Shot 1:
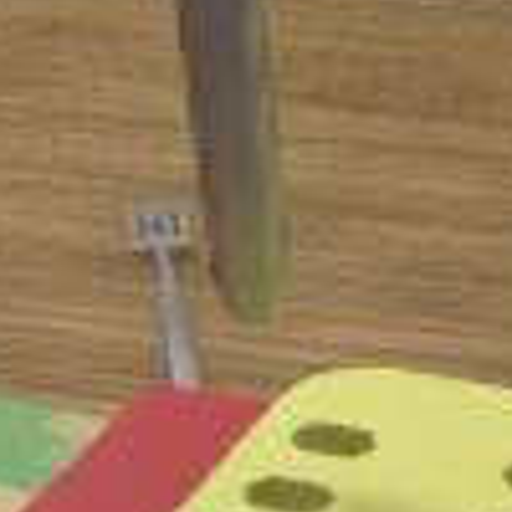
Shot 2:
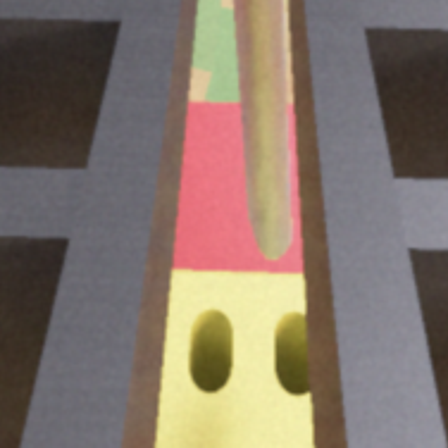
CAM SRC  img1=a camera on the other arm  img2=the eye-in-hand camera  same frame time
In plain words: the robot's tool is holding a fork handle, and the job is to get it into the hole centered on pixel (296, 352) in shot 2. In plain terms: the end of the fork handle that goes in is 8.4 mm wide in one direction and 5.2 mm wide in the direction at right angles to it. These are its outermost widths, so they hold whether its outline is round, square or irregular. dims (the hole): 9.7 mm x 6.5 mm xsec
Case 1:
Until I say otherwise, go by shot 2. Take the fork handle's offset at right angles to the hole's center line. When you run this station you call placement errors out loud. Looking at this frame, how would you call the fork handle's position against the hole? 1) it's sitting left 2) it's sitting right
1

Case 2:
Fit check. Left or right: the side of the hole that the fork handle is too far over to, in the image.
Left

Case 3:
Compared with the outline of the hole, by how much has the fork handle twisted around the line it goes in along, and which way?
Anticlockwise, 19°.

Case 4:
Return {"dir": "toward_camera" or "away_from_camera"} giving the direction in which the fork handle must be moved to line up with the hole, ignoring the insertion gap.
{"dir": "toward_camera"}

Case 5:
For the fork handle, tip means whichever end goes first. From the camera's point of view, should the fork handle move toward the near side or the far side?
Toward the near side.

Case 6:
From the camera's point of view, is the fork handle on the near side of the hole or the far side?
The far side.

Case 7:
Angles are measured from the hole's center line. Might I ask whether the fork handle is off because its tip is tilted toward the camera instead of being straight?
Yes

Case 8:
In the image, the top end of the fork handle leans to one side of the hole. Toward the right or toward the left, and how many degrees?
Toward the left, 4°
